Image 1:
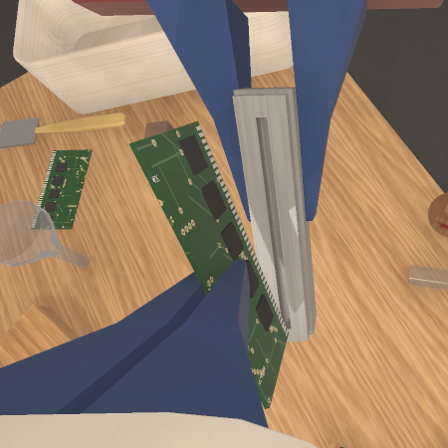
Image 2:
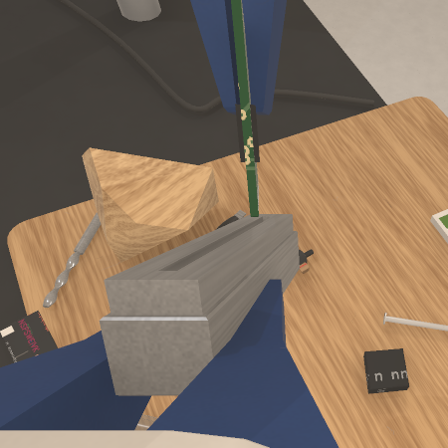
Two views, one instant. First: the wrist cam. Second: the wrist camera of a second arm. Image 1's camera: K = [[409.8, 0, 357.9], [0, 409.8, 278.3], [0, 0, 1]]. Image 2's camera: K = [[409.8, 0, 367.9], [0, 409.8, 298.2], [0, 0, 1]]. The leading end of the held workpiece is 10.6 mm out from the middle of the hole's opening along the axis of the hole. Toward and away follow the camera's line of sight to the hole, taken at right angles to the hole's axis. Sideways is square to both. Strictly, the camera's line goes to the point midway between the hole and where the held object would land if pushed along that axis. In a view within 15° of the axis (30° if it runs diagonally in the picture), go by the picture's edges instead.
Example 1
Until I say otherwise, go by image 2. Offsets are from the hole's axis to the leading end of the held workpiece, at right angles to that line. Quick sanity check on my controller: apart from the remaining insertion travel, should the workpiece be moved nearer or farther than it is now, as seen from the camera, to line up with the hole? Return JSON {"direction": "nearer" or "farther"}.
{"direction": "farther"}
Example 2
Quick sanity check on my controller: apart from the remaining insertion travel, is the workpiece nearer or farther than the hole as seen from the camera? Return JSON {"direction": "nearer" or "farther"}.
{"direction": "nearer"}
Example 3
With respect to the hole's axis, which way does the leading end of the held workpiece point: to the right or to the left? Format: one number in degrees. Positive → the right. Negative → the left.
0
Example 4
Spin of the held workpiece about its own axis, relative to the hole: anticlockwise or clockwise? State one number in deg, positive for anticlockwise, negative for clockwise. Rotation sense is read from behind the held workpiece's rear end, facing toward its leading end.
14
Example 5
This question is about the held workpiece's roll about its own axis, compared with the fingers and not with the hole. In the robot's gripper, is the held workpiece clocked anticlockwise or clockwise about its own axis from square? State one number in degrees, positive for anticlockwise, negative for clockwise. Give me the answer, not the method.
14
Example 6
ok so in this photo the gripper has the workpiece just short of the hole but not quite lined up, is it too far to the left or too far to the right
too far to the right
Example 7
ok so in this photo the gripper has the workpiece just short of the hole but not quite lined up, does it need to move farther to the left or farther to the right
farther to the left
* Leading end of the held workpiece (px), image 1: [247, 240]
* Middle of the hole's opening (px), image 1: [275, 236]
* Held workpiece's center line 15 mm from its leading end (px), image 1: [236, 257]
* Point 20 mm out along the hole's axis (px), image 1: [265, 257]
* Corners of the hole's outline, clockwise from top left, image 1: [255, 117], [267, 117], [291, 328], [282, 329]
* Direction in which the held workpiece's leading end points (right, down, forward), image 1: [0.00, -0.46, 0.89]
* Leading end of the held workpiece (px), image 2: [256, 199]
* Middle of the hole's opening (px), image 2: [234, 234]
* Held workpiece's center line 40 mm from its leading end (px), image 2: [242, 38]
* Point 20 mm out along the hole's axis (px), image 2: [226, 164]
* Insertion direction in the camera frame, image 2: [0.00, 0.95, 0.32]
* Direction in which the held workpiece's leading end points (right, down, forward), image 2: [0.00, 0.95, 0.32]
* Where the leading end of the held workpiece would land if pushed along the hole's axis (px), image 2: [259, 235]
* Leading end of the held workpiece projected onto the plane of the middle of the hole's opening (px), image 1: [253, 230]
